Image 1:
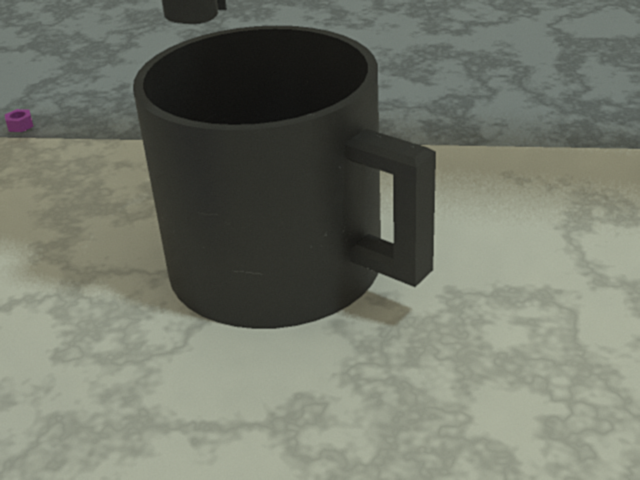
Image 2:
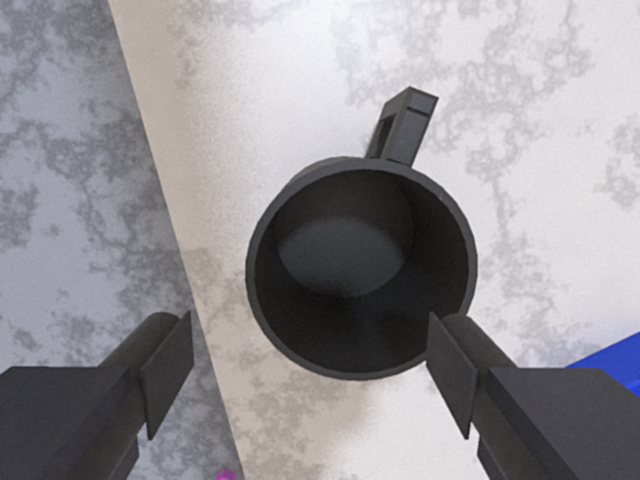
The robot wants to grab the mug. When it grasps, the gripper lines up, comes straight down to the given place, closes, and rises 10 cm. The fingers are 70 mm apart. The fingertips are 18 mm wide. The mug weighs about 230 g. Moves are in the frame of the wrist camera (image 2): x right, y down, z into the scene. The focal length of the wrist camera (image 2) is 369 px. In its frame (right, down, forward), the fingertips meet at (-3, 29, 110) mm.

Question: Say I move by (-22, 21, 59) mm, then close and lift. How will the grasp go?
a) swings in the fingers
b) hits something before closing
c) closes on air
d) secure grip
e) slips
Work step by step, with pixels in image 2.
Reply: Open fingertips: (188, 350) and (341, 350)
Their height above the table: 58 mm
Way in: a finger hits the mug at (360, 381).
Answer: b
